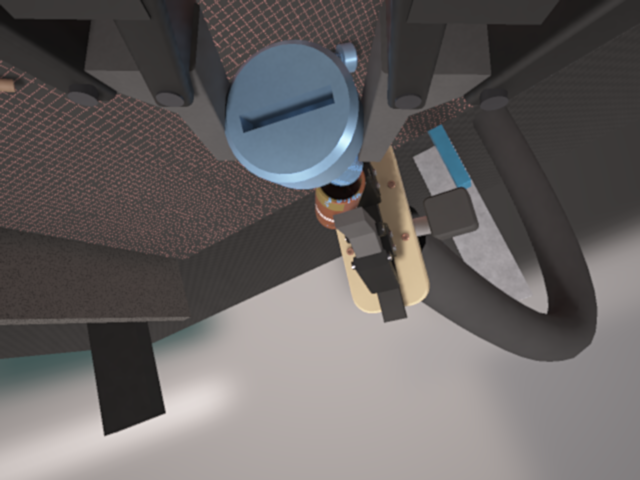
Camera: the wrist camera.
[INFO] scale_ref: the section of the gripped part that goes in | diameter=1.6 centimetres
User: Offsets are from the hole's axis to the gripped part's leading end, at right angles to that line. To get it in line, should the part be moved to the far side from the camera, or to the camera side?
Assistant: To the camera side, 3.9 mm.
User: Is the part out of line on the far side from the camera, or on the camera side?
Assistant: On the far side from the camera, 3.9 mm.
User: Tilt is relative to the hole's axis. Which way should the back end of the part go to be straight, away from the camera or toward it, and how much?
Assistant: Away from the camera, 15 degrees.
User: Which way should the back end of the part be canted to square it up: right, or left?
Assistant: It should be canted right.
